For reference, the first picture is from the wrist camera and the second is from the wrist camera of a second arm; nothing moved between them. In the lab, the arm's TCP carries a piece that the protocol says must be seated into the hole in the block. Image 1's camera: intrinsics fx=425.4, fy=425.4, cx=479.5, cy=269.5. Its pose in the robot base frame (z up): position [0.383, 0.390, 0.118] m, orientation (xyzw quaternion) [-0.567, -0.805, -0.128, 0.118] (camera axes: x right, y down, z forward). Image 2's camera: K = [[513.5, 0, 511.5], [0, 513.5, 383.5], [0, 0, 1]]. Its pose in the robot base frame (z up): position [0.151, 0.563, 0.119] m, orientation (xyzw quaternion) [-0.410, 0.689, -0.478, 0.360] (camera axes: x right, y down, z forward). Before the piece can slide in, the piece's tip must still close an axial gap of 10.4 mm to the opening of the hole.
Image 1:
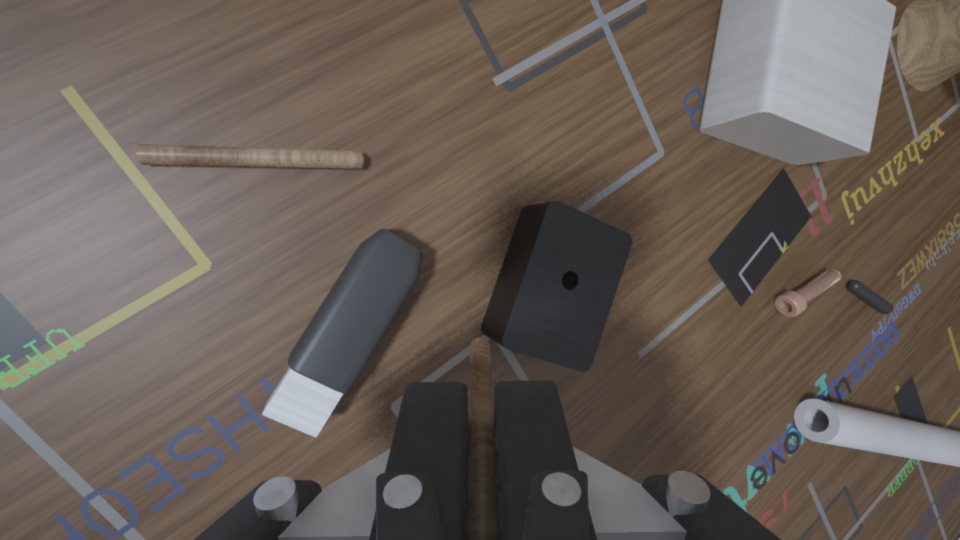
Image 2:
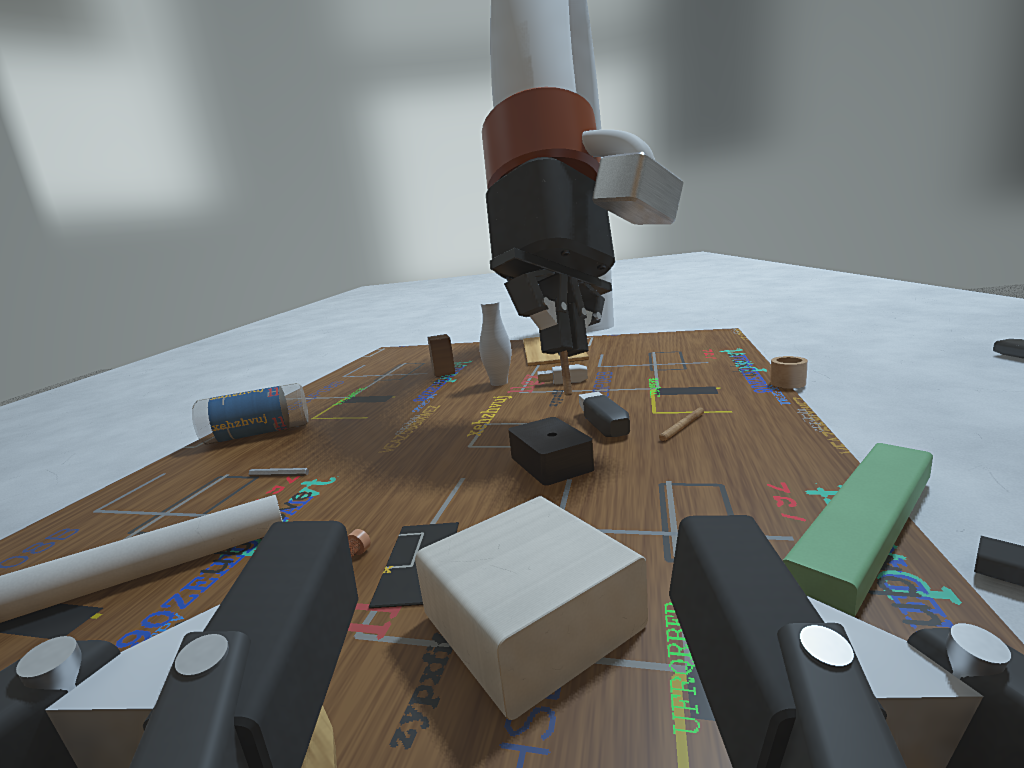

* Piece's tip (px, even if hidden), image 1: [480, 344]
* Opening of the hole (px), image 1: [570, 280]
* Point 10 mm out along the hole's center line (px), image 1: [591, 284]
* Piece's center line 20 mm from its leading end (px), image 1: [480, 404]
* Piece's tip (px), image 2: [568, 395]
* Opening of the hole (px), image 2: [552, 434]
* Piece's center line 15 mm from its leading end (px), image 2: [565, 369]
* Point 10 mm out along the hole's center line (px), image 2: [550, 416]
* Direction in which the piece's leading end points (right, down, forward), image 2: [0.10, 0.98, -0.18]
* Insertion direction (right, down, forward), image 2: [0.10, 0.95, 0.28]
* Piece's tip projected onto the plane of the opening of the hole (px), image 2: [569, 412]
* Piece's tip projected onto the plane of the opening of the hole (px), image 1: [466, 334]

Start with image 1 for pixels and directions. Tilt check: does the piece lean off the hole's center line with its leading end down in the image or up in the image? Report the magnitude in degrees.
25° up

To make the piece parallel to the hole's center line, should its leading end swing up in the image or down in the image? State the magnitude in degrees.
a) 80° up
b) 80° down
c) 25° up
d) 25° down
d

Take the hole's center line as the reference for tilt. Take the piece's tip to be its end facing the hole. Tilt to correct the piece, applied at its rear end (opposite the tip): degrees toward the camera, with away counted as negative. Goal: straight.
-11°

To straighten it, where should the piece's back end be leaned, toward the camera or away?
It should be leaned away from the camera.

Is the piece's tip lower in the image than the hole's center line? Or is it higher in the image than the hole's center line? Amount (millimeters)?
23 mm lower

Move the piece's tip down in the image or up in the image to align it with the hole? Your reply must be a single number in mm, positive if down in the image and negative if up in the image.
-23

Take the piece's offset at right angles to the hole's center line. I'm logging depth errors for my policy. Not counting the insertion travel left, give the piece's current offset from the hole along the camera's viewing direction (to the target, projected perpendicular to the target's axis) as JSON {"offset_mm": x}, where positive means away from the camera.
{"offset_mm": -23}

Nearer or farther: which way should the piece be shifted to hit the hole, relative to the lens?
Farther

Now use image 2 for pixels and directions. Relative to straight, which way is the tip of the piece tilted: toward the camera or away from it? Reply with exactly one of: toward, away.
toward
